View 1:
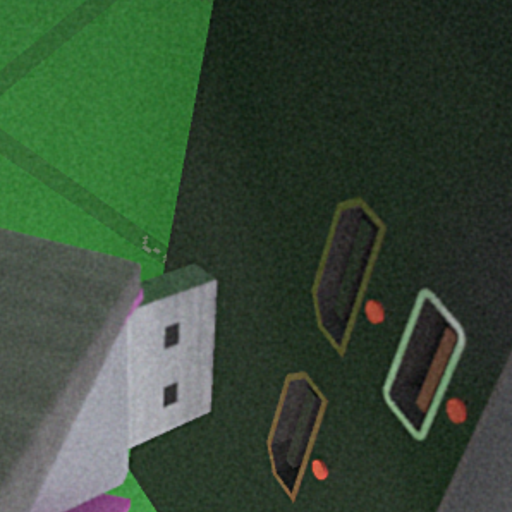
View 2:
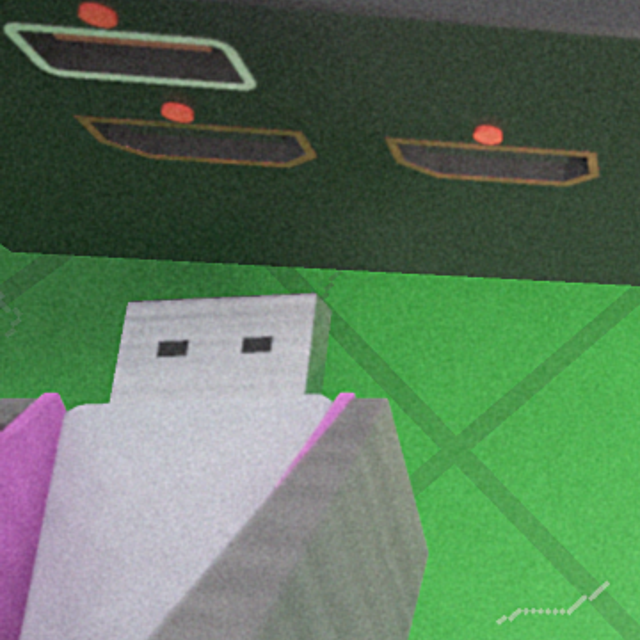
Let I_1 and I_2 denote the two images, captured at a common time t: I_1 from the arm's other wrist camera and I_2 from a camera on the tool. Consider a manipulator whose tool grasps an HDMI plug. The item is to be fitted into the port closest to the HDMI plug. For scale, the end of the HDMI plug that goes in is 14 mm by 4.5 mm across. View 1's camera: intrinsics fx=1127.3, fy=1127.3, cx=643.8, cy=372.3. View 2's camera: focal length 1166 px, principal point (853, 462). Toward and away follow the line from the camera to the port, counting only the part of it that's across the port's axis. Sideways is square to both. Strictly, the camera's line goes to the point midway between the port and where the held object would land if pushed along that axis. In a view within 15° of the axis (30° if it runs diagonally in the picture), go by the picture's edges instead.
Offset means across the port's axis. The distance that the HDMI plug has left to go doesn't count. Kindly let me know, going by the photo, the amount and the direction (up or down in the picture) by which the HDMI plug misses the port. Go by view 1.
Down, 3 mm

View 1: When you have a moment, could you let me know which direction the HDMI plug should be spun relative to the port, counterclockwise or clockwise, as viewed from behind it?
Clockwise

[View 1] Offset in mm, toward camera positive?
-3 mm

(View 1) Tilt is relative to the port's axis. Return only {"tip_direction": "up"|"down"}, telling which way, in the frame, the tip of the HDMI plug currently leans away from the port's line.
{"tip_direction": "up"}

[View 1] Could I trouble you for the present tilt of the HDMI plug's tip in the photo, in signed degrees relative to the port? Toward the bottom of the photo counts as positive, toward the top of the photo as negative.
-7°

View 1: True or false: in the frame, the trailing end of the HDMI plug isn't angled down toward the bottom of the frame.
False

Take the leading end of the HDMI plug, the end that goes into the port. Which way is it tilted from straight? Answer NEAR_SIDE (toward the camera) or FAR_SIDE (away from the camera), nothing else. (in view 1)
FAR_SIDE

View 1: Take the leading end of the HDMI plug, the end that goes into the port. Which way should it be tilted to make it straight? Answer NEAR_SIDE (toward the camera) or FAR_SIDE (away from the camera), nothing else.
NEAR_SIDE

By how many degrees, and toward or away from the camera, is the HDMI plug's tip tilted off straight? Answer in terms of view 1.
5 degrees, away from the camera.
